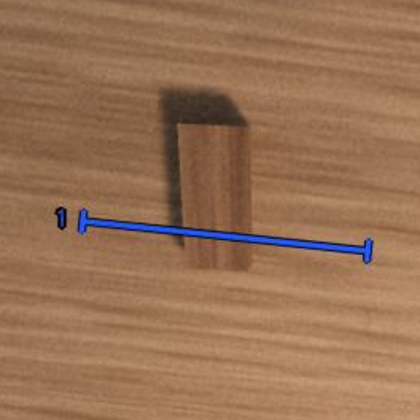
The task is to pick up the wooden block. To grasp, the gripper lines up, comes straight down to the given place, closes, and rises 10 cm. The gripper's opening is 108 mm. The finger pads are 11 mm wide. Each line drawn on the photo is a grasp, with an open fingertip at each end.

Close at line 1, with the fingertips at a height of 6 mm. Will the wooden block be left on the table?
No.
